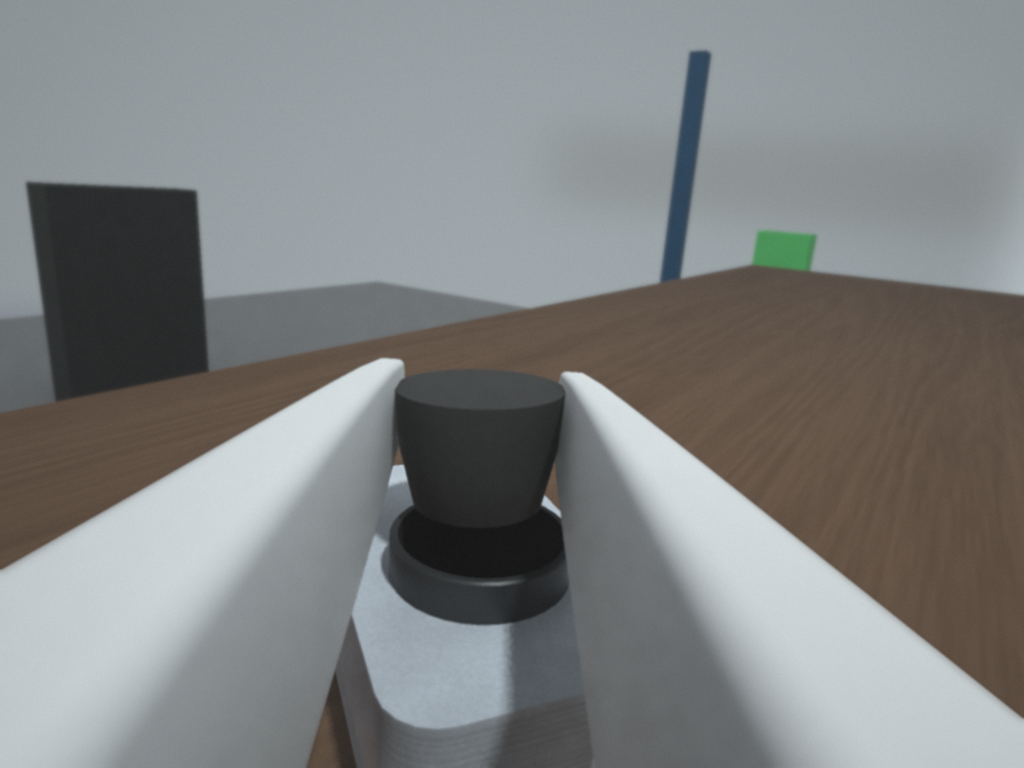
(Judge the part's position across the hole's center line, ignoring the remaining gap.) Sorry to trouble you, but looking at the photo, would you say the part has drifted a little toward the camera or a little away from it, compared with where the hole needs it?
away
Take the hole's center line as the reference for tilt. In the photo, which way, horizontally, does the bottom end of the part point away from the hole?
Right
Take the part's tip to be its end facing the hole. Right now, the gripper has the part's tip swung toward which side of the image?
Right
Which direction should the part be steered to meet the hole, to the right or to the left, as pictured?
It should be steered to the right.
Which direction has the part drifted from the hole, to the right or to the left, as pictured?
It has drifted to the left.
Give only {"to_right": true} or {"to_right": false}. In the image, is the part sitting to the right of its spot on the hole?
{"to_right": false}
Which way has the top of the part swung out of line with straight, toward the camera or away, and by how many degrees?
Away from the camera, 3°
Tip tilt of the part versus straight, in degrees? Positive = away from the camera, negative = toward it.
-3°
